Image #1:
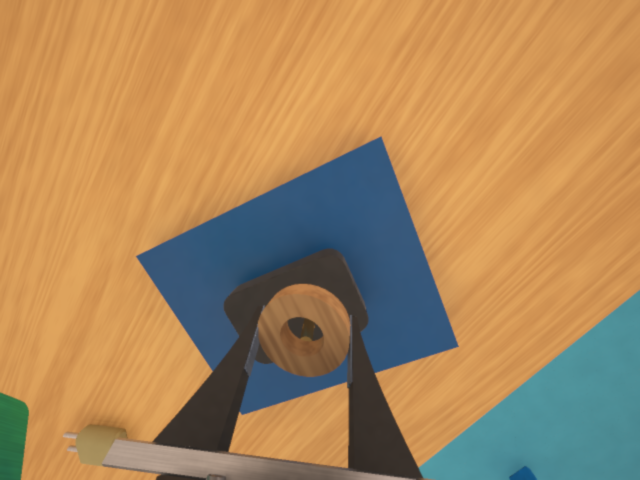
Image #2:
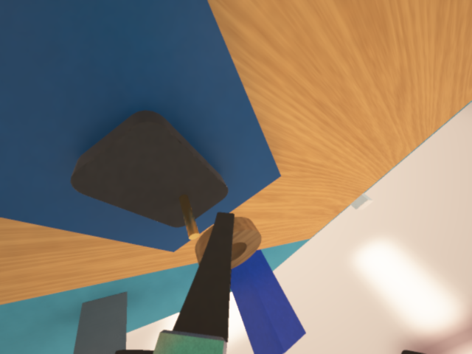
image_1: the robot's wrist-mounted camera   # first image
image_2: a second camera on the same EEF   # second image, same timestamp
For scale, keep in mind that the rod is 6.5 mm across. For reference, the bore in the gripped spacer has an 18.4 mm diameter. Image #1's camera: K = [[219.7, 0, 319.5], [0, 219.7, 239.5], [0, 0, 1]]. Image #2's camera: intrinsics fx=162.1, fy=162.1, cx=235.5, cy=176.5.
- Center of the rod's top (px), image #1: [305, 342]
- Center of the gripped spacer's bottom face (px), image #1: [307, 323]
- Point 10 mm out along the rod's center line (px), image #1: [303, 357]
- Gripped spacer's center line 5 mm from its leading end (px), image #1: [304, 330]
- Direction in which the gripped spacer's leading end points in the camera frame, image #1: [0.17, -0.23, 0.96]
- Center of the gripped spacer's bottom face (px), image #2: [226, 239]
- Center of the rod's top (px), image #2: [194, 236]
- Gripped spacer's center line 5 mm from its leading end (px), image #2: [229, 246]
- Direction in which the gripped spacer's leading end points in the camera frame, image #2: [-0.41, -0.55, 0.72]
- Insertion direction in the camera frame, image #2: [-0.41, -0.64, 0.65]
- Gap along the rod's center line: 9.1 mm
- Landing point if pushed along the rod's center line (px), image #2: [221, 226]
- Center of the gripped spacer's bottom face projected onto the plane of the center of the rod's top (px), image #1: [309, 311]
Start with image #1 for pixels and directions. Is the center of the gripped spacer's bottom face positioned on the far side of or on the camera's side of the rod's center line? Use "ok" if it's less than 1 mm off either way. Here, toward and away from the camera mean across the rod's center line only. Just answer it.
Camera's side
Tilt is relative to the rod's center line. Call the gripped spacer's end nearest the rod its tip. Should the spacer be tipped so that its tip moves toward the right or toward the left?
Its tip should move toward the left.
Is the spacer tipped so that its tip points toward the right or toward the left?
Its tip points toward the right.
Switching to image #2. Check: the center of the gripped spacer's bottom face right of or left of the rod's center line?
Right
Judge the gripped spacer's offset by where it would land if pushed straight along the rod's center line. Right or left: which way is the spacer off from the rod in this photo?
It's off to the right.
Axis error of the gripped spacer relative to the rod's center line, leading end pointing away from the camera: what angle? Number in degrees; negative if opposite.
+7
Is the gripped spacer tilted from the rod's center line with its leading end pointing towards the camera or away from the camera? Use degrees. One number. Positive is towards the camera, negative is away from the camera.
-7
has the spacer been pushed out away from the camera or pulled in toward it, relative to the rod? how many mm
pushed out away from the camera, 1.8 mm
